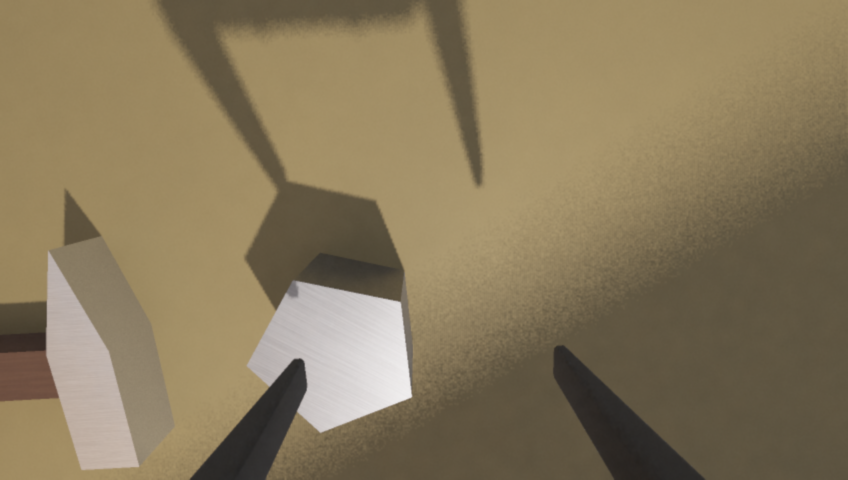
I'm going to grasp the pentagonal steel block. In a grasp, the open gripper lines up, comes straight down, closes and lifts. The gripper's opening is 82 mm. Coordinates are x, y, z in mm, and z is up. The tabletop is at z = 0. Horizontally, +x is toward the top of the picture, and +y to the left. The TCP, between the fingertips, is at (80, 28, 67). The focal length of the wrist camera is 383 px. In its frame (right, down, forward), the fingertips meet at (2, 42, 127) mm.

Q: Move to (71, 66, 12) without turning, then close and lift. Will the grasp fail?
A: No
